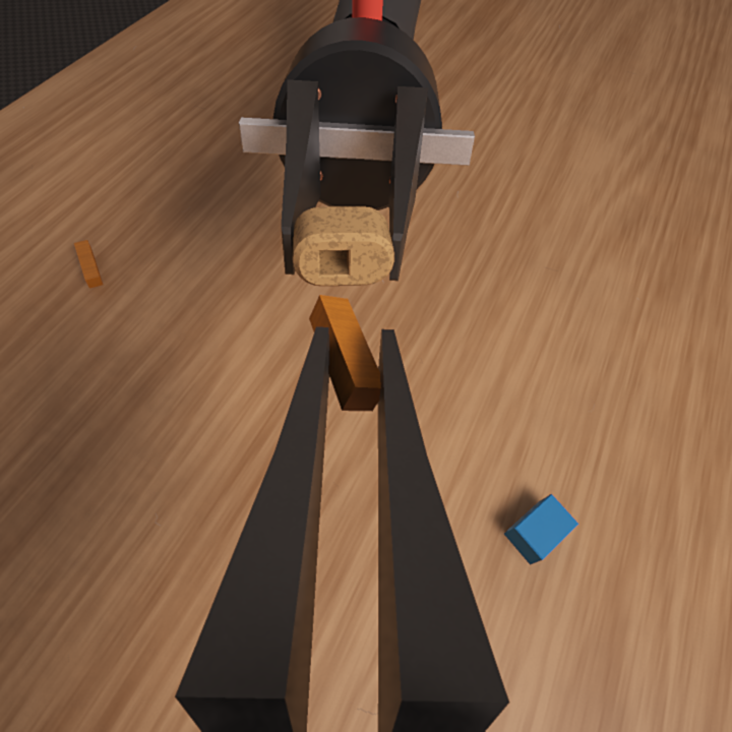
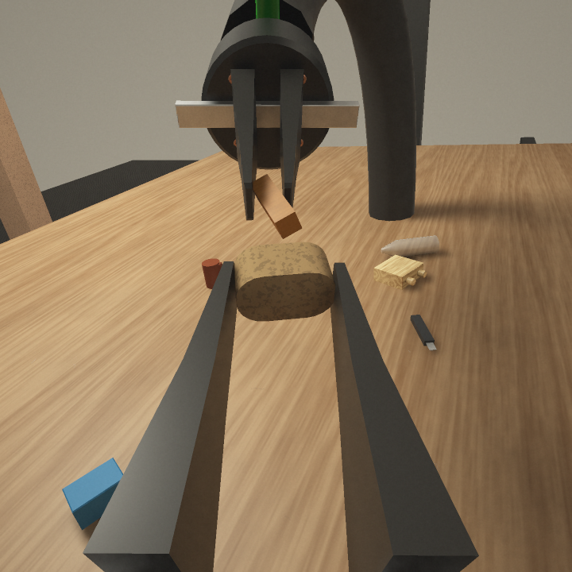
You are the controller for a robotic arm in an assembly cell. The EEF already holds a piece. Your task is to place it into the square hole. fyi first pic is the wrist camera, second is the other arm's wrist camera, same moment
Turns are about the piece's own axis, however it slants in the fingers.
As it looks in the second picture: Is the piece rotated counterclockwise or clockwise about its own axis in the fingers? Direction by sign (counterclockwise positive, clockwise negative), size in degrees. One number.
22.4
